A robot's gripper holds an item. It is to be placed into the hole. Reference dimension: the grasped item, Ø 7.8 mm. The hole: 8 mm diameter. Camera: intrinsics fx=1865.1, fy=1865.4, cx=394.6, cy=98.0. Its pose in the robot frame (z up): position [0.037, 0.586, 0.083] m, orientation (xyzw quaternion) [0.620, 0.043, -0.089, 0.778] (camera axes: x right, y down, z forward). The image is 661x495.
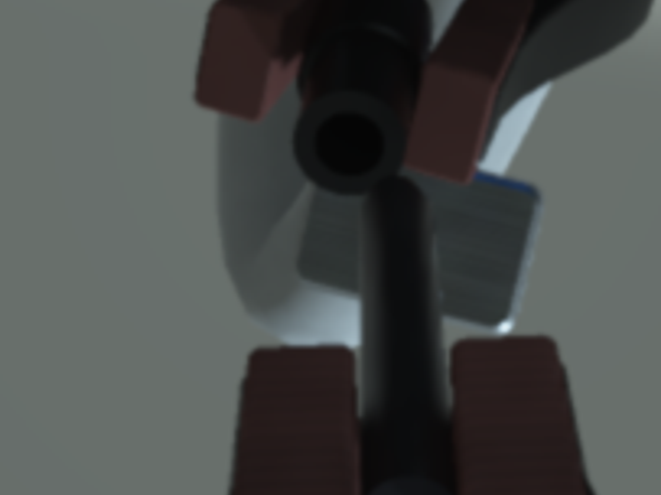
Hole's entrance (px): x=349, y=144
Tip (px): x=395, y=197
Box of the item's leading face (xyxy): [370, 174, 420, 219]
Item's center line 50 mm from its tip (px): x=406, y=459
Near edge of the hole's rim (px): x=354, y=112
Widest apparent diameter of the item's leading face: 50 px
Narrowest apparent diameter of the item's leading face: 45 px
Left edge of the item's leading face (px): x=370, y=193
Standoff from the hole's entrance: 11.8 mm
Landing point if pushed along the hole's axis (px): x=401, y=151
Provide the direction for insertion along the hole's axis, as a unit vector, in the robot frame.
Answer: [-0.05, -0.98, -0.17]
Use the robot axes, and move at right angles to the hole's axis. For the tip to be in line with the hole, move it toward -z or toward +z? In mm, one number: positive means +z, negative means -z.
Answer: 0.3
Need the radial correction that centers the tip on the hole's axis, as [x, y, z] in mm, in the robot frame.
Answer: [-6.0, 0.3, 0.3]
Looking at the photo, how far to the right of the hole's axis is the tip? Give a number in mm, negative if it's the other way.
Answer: 6.0
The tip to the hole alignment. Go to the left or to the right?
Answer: Left
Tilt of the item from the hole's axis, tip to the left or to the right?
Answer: Left
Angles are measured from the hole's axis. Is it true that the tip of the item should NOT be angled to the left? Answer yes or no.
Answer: yes
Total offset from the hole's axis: 6.0 mm
